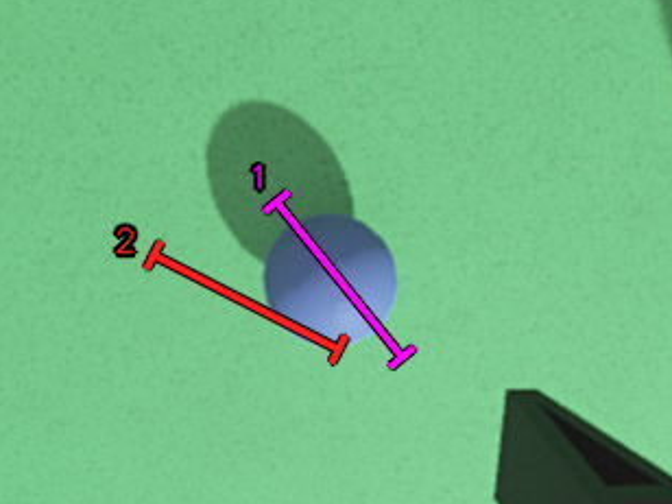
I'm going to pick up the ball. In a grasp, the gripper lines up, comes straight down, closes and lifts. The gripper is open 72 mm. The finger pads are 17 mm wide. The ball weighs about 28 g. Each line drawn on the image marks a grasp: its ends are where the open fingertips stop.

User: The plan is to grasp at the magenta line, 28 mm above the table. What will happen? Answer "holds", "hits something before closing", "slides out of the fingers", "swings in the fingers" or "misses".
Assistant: holds
